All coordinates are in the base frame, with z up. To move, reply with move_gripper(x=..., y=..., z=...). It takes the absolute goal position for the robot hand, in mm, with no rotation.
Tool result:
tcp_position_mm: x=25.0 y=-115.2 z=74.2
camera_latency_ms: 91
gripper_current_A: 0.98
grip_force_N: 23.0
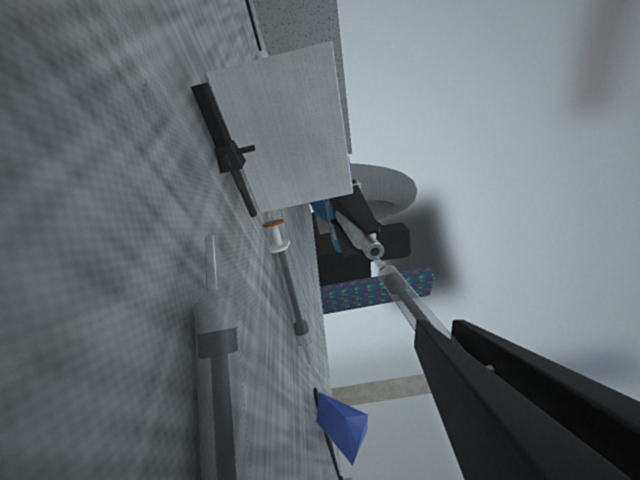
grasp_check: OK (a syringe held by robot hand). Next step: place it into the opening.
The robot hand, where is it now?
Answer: x=25.0 y=-115.2 z=74.2

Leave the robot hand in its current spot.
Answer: move_gripper(x=25.0, y=-115.2, z=74.2)
